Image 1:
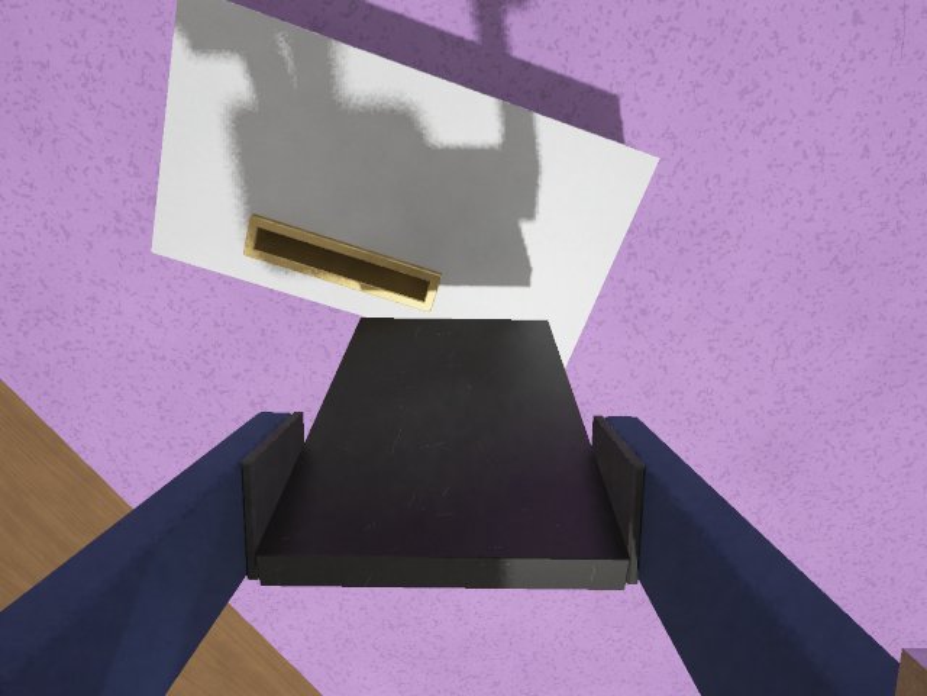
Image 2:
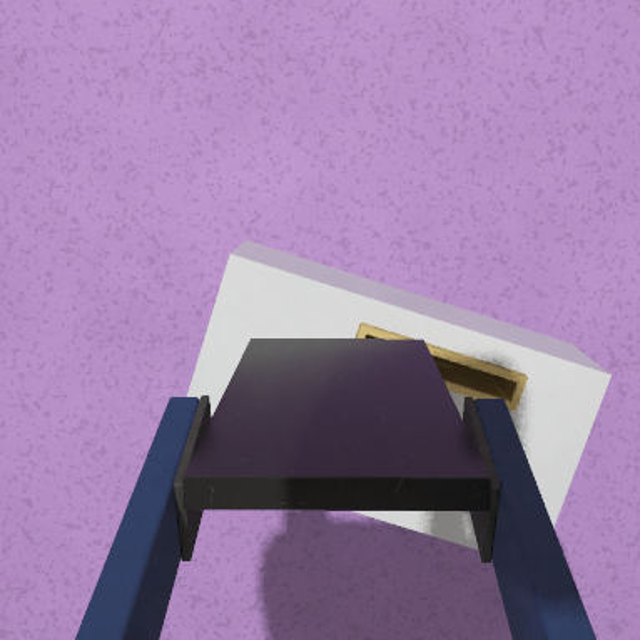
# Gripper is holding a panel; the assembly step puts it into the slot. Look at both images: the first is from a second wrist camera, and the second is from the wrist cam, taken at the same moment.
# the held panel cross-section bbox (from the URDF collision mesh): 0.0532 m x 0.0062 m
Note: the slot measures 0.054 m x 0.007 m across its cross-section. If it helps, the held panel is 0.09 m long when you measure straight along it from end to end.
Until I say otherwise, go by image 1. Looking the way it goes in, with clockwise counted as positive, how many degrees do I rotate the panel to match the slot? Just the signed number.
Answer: +18
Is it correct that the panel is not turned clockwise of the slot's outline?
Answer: Yes
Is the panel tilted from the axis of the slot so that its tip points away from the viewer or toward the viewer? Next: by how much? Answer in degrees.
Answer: 0°
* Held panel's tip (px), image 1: (454, 328)
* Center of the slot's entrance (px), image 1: (343, 265)
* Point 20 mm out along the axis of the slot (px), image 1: (329, 286)
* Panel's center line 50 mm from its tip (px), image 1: (449, 422)
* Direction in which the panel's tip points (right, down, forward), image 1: [0.00, -0.42, 0.91]
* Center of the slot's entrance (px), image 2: (439, 368)
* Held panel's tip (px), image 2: (337, 348)
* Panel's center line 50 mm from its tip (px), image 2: (336, 408)
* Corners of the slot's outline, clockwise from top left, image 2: (366, 334), (517, 382), (510, 401), (360, 354)
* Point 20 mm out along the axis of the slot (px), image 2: (448, 388)
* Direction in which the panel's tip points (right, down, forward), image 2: [0.01, -0.11, 0.99]
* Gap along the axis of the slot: 1.9 cm
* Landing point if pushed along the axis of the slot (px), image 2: (337, 332)
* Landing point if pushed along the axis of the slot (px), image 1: (455, 304)
